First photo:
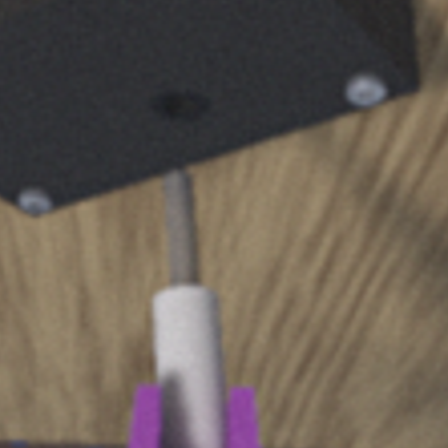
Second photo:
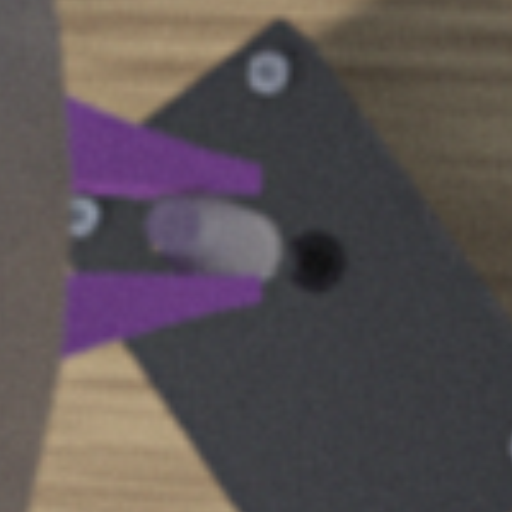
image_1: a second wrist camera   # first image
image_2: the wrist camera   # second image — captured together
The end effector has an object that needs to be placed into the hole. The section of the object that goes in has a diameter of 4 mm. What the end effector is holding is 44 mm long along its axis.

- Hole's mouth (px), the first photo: (180, 106)
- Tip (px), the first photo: (178, 174)
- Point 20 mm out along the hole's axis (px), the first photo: (176, 235)
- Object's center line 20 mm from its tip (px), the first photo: (187, 314)
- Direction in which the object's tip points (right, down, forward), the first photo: [-0.07, -0.90, 0.42]
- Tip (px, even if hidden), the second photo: (280, 262)
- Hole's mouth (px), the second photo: (316, 261)
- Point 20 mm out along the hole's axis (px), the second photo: (282, 262)
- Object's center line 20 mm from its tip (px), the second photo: (239, 247)
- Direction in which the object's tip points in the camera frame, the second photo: [0.18, 0.08, 0.98]
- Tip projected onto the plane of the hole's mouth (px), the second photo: (301, 262)
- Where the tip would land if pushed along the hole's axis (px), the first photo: (180, 98)

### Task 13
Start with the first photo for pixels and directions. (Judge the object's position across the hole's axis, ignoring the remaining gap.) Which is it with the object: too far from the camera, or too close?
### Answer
Too close to the camera, 2.0 mm.

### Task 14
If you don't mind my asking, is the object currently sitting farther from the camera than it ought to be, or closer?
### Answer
closer
